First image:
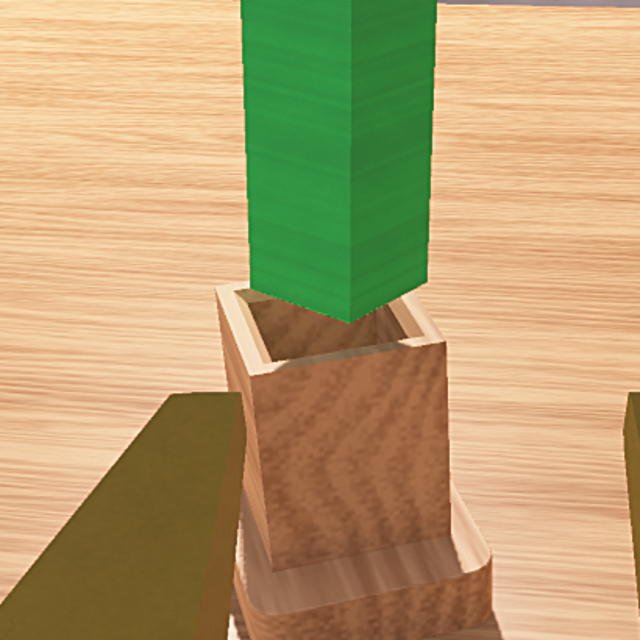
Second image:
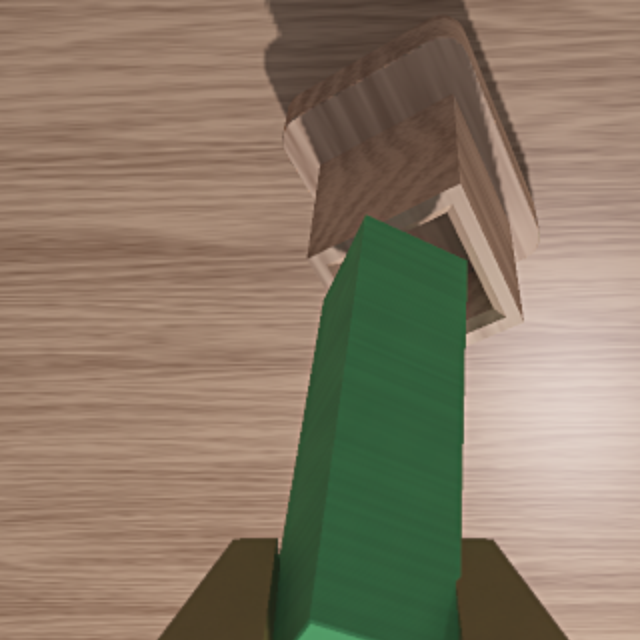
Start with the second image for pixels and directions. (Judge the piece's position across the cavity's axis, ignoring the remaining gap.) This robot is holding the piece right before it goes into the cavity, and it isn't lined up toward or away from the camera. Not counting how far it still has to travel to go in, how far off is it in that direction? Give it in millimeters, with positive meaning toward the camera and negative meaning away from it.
+8.7 mm

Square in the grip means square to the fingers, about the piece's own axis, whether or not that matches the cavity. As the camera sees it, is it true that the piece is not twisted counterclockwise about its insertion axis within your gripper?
Yes

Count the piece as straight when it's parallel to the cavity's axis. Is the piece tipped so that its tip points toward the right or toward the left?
Its tip points toward the right.

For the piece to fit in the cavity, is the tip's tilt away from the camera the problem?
No

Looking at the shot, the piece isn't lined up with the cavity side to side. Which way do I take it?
Right

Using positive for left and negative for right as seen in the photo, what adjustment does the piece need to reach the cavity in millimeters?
-5.1 mm

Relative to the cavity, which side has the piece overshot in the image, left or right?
Left
